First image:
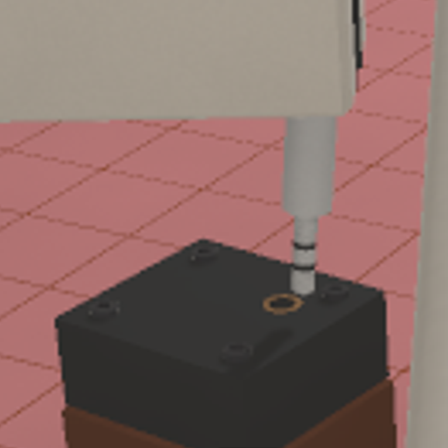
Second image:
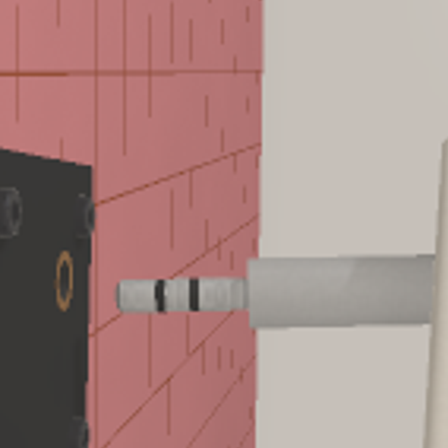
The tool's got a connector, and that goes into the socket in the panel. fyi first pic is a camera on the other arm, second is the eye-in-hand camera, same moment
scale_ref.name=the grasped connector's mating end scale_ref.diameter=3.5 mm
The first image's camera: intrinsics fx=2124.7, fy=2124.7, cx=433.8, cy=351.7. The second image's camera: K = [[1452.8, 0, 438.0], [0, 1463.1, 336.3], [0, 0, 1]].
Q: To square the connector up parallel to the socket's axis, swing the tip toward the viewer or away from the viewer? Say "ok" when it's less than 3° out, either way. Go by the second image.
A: away
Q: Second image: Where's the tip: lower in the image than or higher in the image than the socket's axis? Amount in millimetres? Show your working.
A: Tip at (117, 296), socket at (64, 280)
Gap along the axis ≈ 4.2 mm
Pushed straight in, it lands at (77, 294)
Its miss has a component of 13.4 px toward the bottom of the picture
Scale that way ≈ 9.64 px/mm
Offset = 13.4 / 9.64 = 1.4 mm
=> 1.4 mm lower
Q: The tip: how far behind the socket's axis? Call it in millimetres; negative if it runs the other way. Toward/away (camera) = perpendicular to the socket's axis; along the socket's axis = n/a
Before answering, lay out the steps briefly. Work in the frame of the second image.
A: The second image: tip at (117, 296), socket at (64, 280)
The first image: tip at (302, 291), socket at (282, 303)
Let g be the gap along the axis, d the offset away from the second image's camera, and s the offset downward in the second image
s ≈ 1.4 mm
In the second image it looks 5.5 mm out along the axis: 0.97 g + 0.26 d = 5.5
In the first image it looks 3.1 mm across the axis (right is positive): 0.73 d - 0.69 s = 3.1
Solving: g = 4.2 mm, d = 5.6 mm
=> 5.6
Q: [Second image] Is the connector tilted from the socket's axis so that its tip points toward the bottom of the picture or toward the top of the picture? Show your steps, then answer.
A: Tip at (117, 296)
30 mm back along its center line: (398, 290)
If it were straight, that would be at (398, 308)
The difference has a component of 18.6 px toward the top of the picture
At about 9.4 px/mm, that's 18.6 / 9.4 = 2.0 mm
Its tail end leans asin(2.0 / 30) = 4° that way, so its tip points toward the bottom of the picture
=> down
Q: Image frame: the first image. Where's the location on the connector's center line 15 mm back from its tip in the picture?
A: (307, 200)
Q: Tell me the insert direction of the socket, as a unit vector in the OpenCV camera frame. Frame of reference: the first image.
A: [0.03, 0.89, 0.46]
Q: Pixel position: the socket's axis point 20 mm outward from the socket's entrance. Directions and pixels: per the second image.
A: (258, 289)
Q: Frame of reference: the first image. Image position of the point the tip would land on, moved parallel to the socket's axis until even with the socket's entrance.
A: (304, 316)
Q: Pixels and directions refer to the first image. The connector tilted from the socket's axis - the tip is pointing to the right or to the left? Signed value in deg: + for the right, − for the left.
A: -6
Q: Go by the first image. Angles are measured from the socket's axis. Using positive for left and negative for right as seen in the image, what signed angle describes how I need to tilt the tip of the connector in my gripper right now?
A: -6°
